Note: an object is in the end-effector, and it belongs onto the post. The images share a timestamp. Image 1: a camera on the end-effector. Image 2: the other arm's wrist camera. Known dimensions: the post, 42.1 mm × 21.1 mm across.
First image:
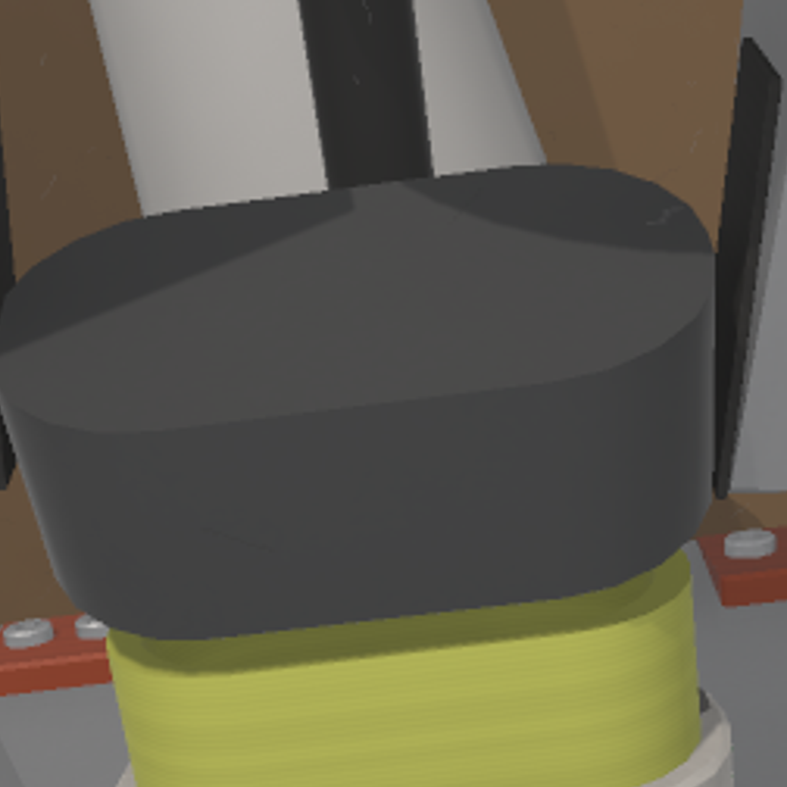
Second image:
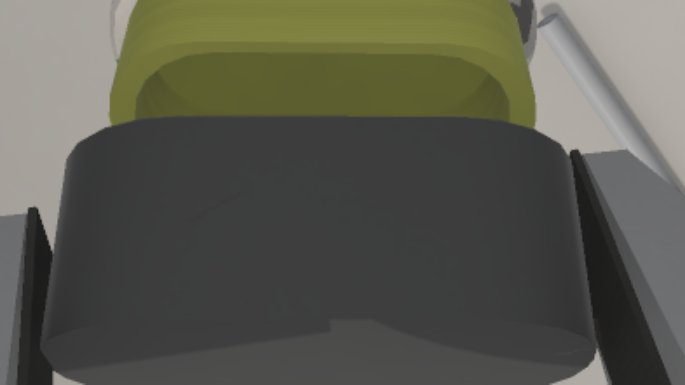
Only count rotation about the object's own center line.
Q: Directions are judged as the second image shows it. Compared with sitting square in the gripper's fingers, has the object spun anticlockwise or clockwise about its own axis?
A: Anticlockwise
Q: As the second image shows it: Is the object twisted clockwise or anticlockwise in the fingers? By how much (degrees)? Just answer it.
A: Anticlockwise, 2°
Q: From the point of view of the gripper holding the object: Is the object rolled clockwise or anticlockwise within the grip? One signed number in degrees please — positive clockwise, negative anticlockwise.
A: -2
